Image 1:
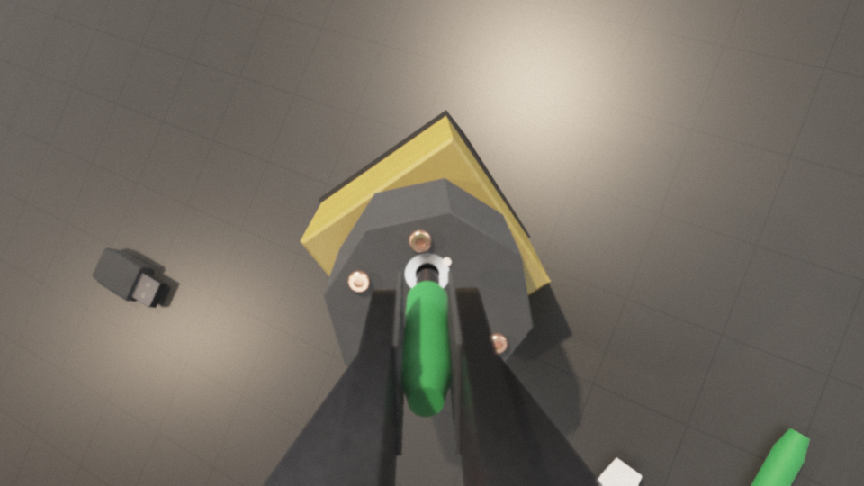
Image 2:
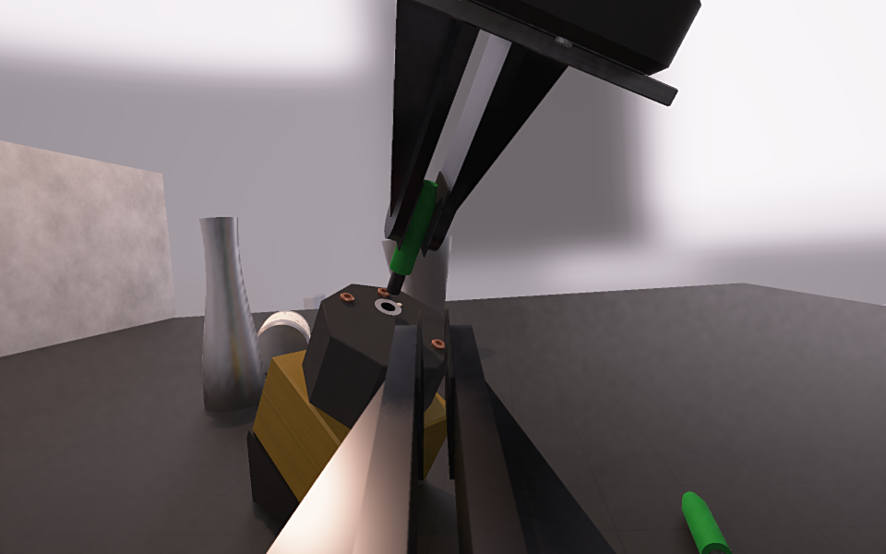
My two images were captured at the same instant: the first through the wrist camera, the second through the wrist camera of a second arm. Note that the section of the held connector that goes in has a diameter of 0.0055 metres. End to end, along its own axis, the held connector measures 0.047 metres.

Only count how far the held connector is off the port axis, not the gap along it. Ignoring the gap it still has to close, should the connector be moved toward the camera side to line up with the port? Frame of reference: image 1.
No
